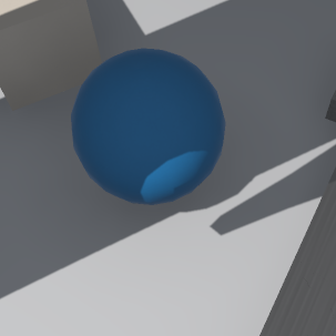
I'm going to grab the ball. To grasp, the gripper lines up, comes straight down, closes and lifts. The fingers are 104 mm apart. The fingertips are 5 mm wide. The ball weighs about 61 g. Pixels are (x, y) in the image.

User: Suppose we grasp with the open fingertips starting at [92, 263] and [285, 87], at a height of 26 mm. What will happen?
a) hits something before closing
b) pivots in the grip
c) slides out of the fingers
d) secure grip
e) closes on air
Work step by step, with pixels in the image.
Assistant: Way in: clear.
The fingers overlap it by 22 mm from their tips.
They meet a corner or a slope.
That's too steep for friction to hold.
Answer: c
